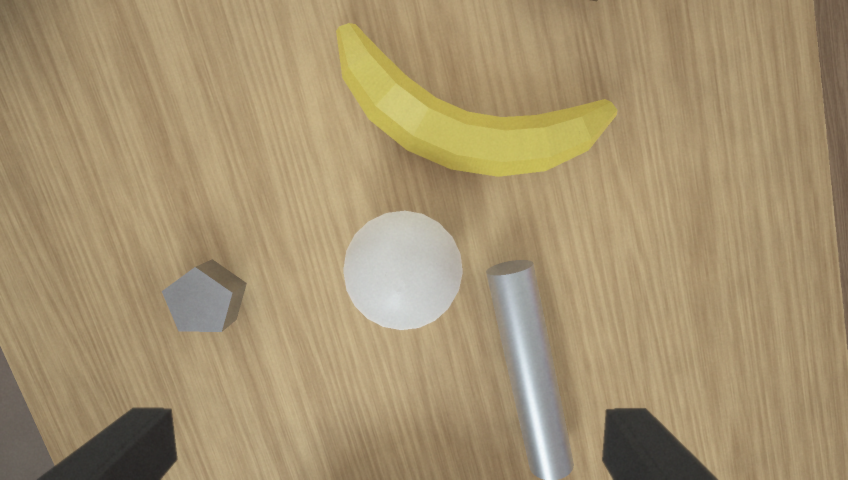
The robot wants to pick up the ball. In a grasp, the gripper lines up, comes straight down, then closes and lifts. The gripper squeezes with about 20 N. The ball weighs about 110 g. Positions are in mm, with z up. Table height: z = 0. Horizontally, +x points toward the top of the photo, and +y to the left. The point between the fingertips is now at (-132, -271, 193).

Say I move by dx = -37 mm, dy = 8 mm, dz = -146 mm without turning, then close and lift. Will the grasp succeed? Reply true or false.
false

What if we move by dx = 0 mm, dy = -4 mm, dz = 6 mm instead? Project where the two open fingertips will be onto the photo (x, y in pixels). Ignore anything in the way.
(177, 448) and (629, 449)

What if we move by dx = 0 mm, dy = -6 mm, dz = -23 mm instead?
(242, 385) and (594, 385)

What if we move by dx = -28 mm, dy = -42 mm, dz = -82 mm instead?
(386, 376) and (621, 376)

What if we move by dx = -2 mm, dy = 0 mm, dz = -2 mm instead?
(180, 437) and (599, 438)

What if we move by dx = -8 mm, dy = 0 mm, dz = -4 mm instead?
(188, 451) and (593, 452)

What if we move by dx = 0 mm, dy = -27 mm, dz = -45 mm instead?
(331, 353) and (632, 353)
